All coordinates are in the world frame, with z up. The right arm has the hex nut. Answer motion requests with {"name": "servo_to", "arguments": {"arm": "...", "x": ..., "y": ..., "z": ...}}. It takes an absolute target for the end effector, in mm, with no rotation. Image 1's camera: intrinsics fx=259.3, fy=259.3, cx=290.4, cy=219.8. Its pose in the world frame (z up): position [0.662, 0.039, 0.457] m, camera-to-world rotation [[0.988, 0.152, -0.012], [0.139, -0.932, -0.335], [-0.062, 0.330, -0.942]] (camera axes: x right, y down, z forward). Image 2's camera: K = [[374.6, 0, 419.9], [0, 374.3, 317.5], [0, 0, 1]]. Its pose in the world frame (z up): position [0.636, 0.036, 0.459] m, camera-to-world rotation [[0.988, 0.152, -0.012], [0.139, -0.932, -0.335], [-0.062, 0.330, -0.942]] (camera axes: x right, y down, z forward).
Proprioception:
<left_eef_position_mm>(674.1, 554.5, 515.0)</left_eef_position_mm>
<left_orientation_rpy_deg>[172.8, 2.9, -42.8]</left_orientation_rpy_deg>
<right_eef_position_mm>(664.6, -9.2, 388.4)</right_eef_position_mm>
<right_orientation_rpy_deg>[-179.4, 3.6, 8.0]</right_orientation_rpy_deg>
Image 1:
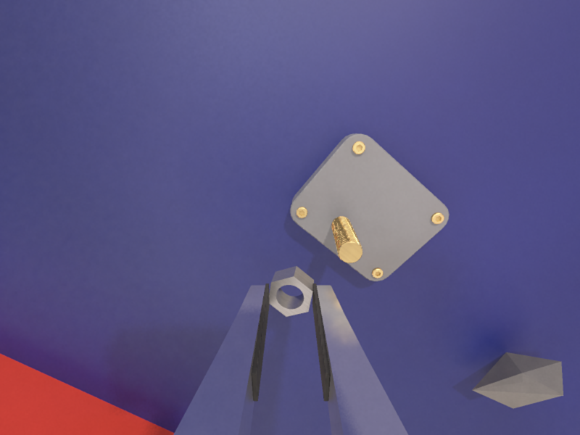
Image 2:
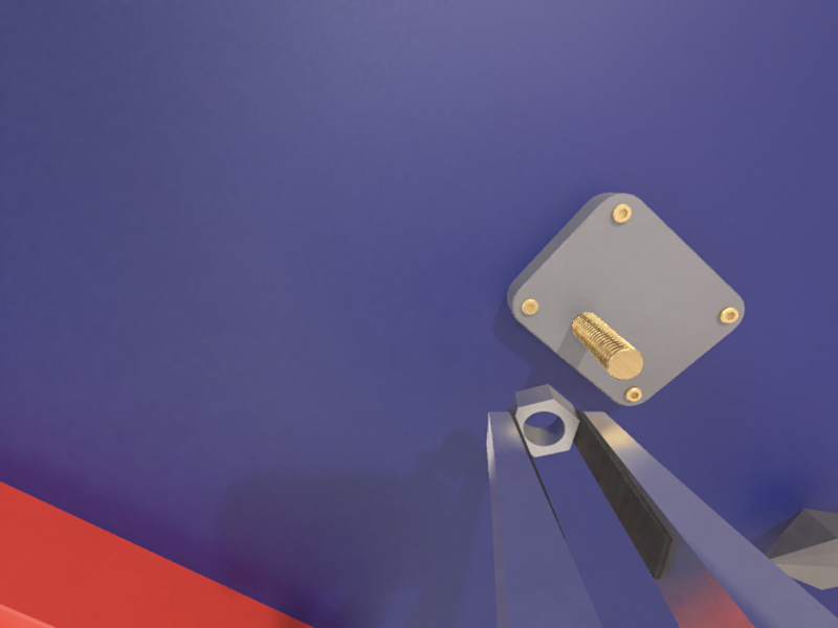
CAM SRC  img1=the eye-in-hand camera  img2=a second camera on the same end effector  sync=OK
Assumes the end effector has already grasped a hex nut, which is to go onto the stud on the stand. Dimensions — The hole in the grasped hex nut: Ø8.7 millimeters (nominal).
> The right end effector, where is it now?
(664.6, -9.2, 388.4)
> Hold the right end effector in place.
{"name": "servo_to", "arguments": {"arm": "right", "x": 664.6, "y": -9.2, "z": 388.4}}
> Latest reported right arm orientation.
[-179.4, 3.6, 8.0]
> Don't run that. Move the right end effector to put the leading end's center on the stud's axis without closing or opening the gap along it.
{"name": "servo_to", "arguments": {"arm": "right", "x": 681.1, "y": 4.6, "z": 388.4}}
